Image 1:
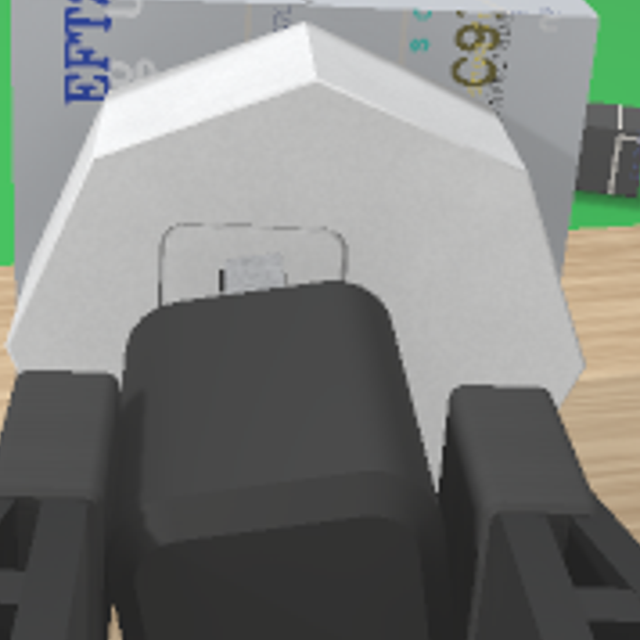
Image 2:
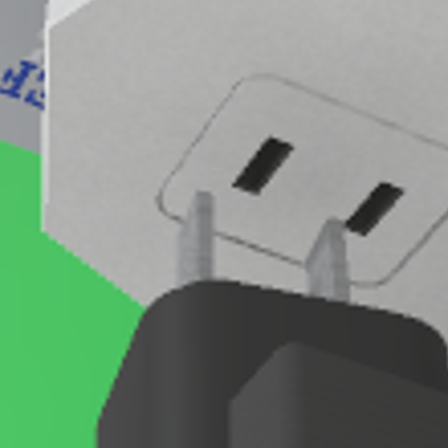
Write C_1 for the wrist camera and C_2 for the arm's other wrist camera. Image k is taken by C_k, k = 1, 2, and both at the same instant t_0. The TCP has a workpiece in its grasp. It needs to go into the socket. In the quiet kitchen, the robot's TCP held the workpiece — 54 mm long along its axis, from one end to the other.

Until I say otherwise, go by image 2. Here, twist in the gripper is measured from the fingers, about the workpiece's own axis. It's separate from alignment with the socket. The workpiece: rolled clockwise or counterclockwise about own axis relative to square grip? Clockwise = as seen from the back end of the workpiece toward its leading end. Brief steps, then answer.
Across its leading end, its midline runs from (187, 210) to (331, 239)
Square in the fingers, that would run from (192, 200) to (325, 247)
So it's rolled about 11° counterclockwise
Answer: counterclockwise
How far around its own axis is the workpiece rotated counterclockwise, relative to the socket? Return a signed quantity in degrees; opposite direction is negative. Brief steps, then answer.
Across its leading end, its midline runs from (187, 210) to (331, 239)
Matched to the socket, that would run from (192, 200) to (325, 247)
So it's rolled about 11° counterclockwise
Answer: +11
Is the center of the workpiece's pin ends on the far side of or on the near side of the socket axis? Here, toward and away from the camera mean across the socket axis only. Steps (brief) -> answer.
Image 2: leading end at (260, 224), socket at (318, 188)
Image 1: leading end at (260, 310), socket at (249, 330)
Let g be the gap along the axis, d the offset away from image 2's camera, and s the offset to the right in image 2
s ≈ -5.8 mm
In image 2 it looks 3.2 mm out along the axis: 0.71 g + 0.7 d + 0.02 s = 3.2
In image 1 it looks 1.3 mm across the axis (right is positive): -0.9 d + 0.44 s = 1.3
Solving: g = 8.9 mm, d = -4.3 mm
Answer: near side
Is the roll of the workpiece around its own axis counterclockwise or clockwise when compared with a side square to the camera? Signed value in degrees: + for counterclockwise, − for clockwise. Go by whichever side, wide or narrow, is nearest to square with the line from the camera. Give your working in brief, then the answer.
Across its leading end, its midline runs from (187, 210) to (331, 239)
Square to the camera, that would run from (184, 228) to (335, 221)
So it's rolled about 20° clockwise
Answer: -20
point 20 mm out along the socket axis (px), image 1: (252, 417)
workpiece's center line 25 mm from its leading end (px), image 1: (271, 434)
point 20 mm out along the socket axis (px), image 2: (325, 345)
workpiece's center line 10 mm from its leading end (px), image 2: (264, 305)
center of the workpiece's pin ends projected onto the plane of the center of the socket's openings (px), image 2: (259, 158)
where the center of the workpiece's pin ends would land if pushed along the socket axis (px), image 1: (259, 276)
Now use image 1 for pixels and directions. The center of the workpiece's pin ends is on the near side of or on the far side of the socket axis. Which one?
near side
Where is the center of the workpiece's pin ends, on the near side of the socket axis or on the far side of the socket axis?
near side
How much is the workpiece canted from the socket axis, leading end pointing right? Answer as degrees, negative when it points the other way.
-1
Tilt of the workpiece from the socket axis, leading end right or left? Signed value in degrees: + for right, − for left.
-1
